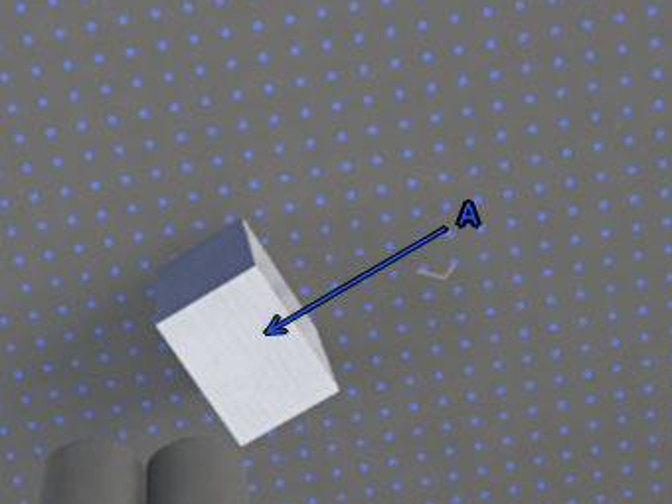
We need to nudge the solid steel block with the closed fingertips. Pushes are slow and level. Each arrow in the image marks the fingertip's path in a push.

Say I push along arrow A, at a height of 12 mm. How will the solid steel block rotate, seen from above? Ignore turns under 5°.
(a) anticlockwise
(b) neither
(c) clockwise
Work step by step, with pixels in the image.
The push goes from (444, 228) to (267, 332).
In the image, it goes mostly left.
The center of mass is at (241, 326). Projected to the push's height, it's at (239, 315).
The push's line passes below the center of mass.
Pushing left, below the center of mass, turns it clockwise.
Answer: c
